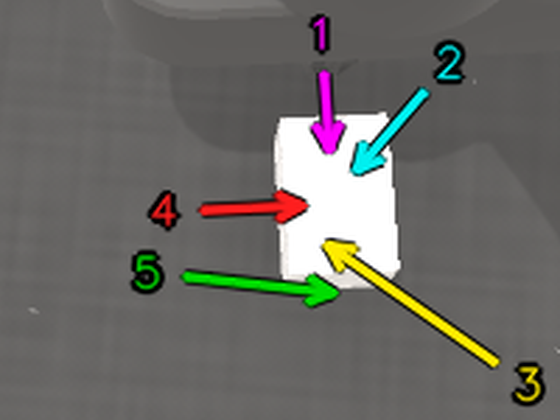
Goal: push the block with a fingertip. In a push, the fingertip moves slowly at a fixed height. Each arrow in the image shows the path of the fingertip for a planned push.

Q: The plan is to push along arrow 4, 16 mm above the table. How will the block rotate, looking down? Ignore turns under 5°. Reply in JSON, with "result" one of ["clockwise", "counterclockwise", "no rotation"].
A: {"result": "no rotation"}

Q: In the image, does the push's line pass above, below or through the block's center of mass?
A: Through it

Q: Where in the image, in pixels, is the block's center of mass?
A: [333, 204]

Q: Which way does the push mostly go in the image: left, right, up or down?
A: right

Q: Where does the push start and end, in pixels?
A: From [203, 210] to [302, 205]
